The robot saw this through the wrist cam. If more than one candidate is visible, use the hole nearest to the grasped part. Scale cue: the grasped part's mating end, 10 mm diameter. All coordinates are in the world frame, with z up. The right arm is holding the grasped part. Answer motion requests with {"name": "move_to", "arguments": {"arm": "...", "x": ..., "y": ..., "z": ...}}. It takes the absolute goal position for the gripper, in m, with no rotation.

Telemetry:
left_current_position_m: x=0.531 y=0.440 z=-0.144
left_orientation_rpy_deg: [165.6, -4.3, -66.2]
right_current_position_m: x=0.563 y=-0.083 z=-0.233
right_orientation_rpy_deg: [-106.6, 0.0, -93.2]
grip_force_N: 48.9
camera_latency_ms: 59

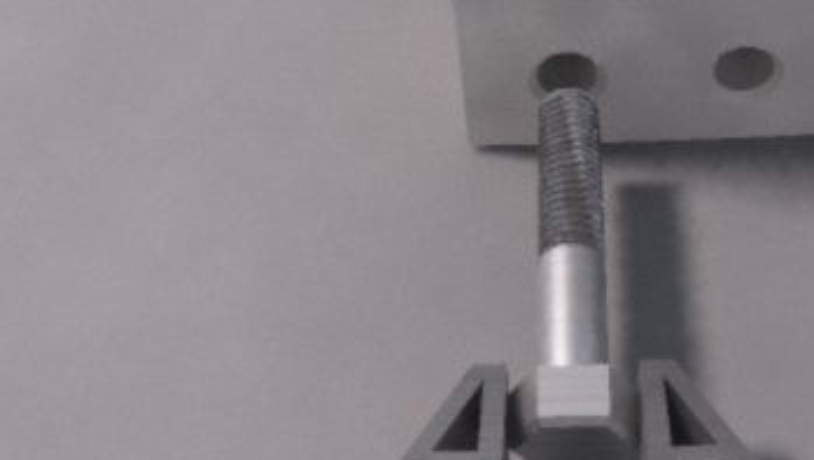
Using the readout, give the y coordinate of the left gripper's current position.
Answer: 0.440 m
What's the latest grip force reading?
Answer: 48.9 N
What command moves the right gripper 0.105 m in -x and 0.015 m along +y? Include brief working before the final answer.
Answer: Now at x=0.563 y=-0.083 z=-0.233
Move by x=-0.105 y=0.015 z=0.000
x: 0.563 - 0.105 = 0.458
y: -0.083 + 0.015 = -0.068
z: -0.233 + 0.000 = -0.233
=> {"name": "move_to", "arguments": {"arm": "right", "x": 0.458, "y": -0.068, "z": -0.233}}
